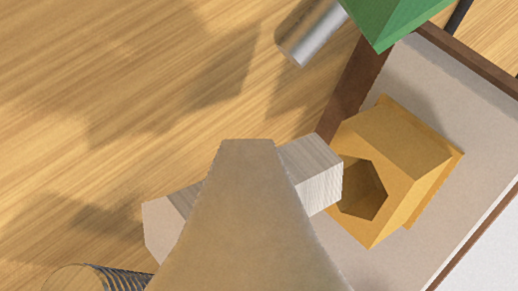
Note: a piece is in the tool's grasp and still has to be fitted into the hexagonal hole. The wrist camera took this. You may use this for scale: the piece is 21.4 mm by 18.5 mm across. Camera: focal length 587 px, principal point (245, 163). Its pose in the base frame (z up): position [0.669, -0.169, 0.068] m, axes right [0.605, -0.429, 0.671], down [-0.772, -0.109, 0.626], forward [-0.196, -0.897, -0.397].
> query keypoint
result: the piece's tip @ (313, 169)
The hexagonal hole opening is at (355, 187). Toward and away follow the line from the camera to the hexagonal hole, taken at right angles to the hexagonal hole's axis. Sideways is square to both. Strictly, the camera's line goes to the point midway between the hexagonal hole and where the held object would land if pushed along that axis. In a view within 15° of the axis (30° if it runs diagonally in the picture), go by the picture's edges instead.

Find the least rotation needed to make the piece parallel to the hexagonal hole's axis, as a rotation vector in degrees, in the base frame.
[2, 1, -1]
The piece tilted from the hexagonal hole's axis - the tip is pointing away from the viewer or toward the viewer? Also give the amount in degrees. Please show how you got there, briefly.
Tip at (313, 169)
30 mm back along its center line: (230, 210)
If it were straight, that would be at (234, 211)
The difference has a component of 2.7 px away from the viewer
At about 2.72 px/mm, that's 2.7 / 2.72 = 1.0 mm
Its back end leans asin(1.0 / 30) = 2° that way, so its tip points toward the viewer
Answer: Toward, 2°
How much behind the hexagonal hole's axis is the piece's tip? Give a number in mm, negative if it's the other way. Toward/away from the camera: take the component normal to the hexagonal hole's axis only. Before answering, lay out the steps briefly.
Tip at (313, 169), hexagonal hole at (355, 187)
Gap along the axis ≈ 17.7 mm
Pushed straight in, it lands at (351, 149)
Its miss has a component of 15.7 px toward the viewer
Scale that way ≈ 2.74 px/mm
Offset = 15.7 / 2.74 = 5.7 mm
Answer: -5.7
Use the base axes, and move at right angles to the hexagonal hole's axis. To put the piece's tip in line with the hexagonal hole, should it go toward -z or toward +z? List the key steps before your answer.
Move toward the bottom of the picture ≈ 9.9 mm, along [-0.35, -0.22, 0.91]
Move away from the viewer ≈ 5.7 mm, along [-0.78, -0.47, -0.42]
z: 9.9 × 0.91 + 5.7 × -0.42 = 6.6 mm
Answer: +z
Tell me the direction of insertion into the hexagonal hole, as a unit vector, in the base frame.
[0.52, -0.85, 0.00]
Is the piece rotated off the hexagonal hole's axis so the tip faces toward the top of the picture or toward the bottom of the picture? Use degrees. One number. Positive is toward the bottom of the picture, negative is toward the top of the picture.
1
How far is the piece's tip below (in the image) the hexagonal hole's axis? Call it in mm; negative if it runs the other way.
-9.9
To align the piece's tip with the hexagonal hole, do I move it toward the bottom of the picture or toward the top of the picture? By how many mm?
Down, 9.9 mm
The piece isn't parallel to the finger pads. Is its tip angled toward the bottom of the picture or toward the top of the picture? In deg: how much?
0°
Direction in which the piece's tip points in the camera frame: [0.71, -0.31, 0.64]
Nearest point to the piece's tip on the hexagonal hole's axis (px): (318, 209)
